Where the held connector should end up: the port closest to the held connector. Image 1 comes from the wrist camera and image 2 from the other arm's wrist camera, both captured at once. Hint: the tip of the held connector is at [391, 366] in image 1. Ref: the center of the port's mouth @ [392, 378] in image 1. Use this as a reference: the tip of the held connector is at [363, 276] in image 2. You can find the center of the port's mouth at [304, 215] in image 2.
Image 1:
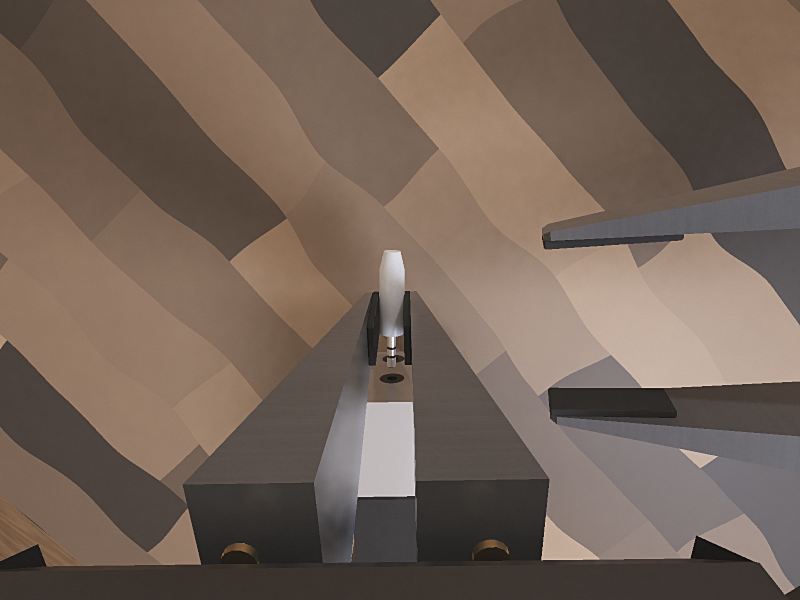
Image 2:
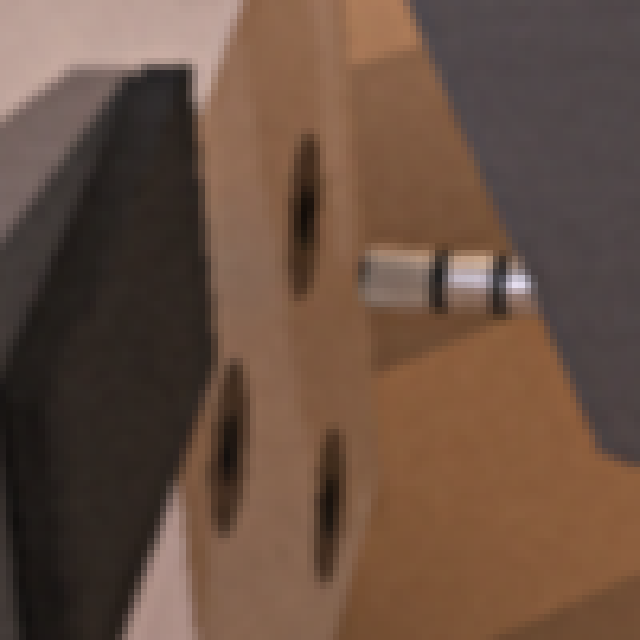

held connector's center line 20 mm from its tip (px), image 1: [391, 317]
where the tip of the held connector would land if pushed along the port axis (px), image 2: [310, 273]
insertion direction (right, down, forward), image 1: [0.03, 0.97, 0.24]
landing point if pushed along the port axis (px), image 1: [391, 374]
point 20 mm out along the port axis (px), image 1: [390, 328]

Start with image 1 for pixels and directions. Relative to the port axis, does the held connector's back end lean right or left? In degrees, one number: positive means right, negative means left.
2
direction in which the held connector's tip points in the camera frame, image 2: [-0.99, -0.06, 0.12]

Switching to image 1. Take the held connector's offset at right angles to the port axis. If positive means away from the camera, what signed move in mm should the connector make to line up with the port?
-4.3 mm

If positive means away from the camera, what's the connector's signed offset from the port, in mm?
+4.3 mm

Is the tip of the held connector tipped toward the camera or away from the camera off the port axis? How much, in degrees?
away, 1°
